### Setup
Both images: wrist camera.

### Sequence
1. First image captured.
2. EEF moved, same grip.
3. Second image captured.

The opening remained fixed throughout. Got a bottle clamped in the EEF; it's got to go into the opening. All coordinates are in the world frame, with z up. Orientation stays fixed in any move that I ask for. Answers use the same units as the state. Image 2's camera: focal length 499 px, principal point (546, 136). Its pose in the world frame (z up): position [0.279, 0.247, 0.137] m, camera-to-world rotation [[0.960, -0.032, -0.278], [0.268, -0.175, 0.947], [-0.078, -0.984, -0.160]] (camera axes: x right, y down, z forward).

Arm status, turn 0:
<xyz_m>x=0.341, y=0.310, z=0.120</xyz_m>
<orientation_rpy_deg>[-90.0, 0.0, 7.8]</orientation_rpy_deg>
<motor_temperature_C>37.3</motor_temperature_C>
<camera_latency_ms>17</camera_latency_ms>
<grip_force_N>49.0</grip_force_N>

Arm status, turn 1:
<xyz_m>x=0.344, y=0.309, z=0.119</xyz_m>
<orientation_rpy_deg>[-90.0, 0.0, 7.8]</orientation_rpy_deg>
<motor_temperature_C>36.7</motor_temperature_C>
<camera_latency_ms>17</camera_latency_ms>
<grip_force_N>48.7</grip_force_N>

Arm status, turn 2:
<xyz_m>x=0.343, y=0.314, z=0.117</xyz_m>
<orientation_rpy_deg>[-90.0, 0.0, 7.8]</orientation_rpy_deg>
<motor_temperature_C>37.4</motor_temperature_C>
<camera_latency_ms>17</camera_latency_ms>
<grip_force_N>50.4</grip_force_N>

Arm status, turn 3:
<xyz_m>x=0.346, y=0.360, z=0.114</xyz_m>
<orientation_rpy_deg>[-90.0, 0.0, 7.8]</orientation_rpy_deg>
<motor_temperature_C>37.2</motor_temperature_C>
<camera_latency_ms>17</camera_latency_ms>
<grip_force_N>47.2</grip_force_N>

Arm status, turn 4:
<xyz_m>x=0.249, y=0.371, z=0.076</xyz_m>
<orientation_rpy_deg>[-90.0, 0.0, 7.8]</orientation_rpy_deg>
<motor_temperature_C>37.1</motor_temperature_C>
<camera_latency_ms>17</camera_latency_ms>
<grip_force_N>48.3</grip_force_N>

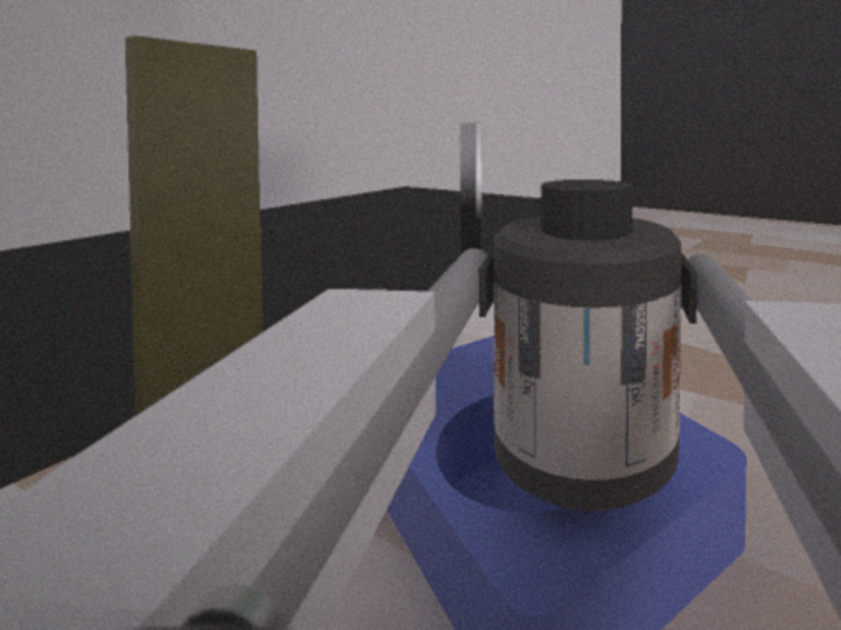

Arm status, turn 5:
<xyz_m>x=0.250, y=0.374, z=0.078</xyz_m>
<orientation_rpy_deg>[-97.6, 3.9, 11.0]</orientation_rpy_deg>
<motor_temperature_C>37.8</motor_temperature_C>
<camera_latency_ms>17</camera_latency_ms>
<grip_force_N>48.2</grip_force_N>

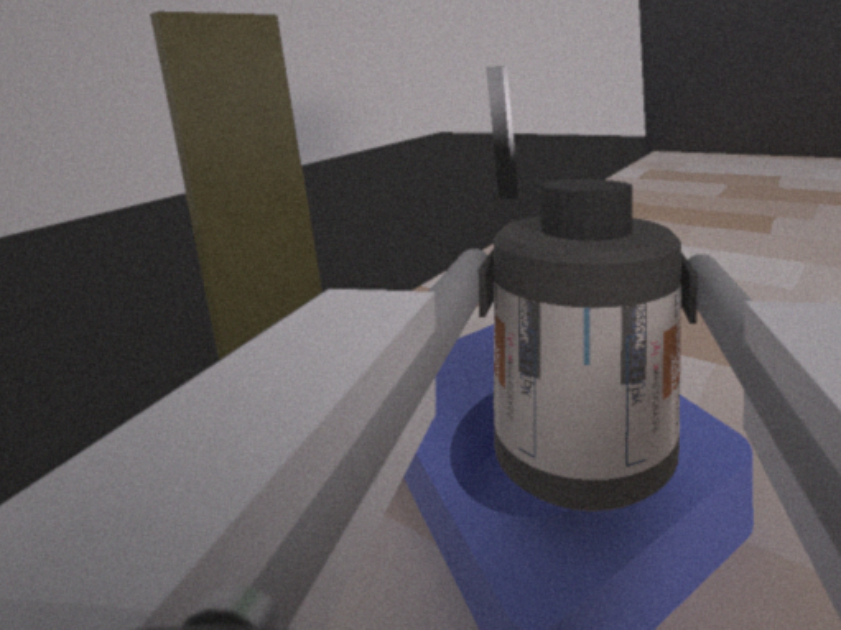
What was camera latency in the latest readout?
17 ms
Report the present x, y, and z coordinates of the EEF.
x=0.250, y=0.374, z=0.078
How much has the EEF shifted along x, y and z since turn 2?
x=-0.093, y=0.060, z=-0.039
